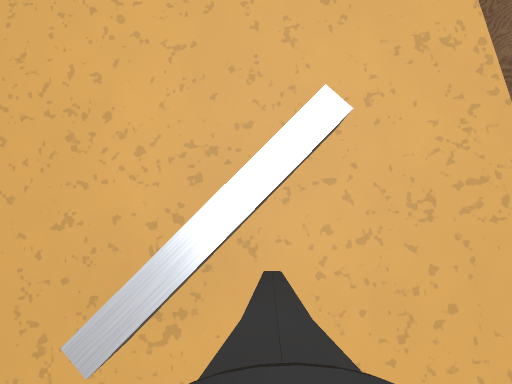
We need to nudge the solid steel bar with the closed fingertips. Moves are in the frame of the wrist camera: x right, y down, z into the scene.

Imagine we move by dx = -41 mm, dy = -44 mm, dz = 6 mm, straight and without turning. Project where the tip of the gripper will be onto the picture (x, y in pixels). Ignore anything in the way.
(200, 195)

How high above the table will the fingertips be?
10 mm

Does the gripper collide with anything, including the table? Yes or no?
Yes

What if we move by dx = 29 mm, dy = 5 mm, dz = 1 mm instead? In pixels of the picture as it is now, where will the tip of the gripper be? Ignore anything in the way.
(324, 282)

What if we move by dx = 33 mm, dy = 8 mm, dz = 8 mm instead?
(327, 283)

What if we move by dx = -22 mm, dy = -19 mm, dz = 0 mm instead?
(233, 240)

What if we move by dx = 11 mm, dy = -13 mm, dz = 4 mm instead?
(290, 248)
